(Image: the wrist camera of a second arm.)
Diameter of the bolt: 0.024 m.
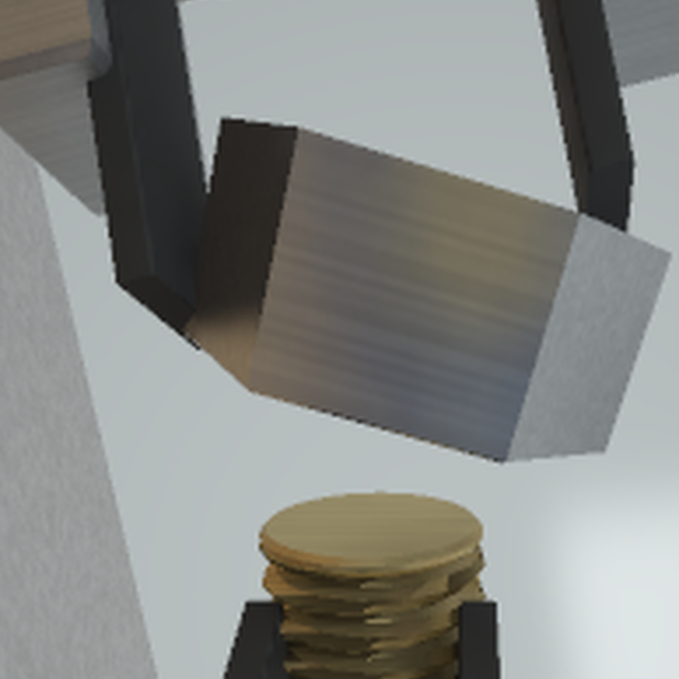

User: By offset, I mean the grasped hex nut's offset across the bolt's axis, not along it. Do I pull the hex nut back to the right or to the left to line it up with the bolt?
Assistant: left
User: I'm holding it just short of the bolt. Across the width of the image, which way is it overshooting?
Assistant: To the right.
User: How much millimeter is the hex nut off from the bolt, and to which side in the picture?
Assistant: 2.9 mm to the right
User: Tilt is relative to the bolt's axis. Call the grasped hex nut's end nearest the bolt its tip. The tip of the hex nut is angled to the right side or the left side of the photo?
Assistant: It is angled to the left side.
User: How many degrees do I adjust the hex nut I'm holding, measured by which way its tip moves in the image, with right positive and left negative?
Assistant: 16°
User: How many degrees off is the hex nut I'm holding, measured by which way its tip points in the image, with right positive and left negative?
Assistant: -16°
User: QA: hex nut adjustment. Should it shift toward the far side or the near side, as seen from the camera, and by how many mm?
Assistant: Near side, 3.0 mm
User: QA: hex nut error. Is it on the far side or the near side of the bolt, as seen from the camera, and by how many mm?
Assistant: Far side, 3.0 mm
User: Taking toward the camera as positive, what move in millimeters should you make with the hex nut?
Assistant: 3.0 mm
